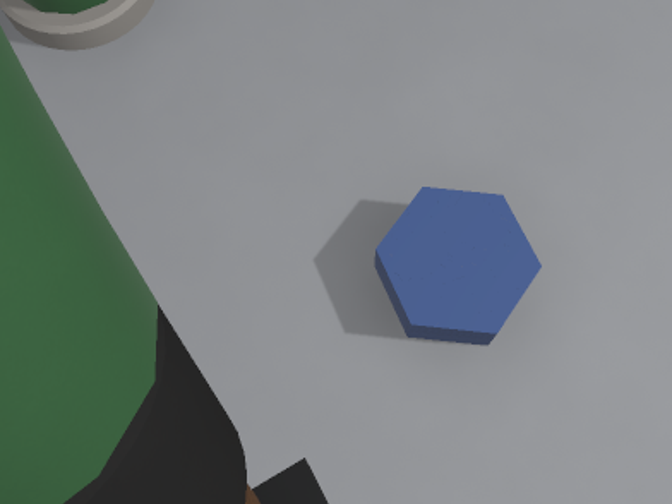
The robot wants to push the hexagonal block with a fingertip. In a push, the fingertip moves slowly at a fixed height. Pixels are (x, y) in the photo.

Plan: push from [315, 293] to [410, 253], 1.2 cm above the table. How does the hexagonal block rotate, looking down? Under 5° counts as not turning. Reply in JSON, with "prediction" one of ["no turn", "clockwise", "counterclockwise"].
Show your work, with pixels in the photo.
In the photo, it goes mostly right.
The center of mass is at [455, 265].
The push's line passes above the center of mass.
Pushing right, above the center of mass, turns it clockwise.
Answer: {"prediction": "clockwise"}
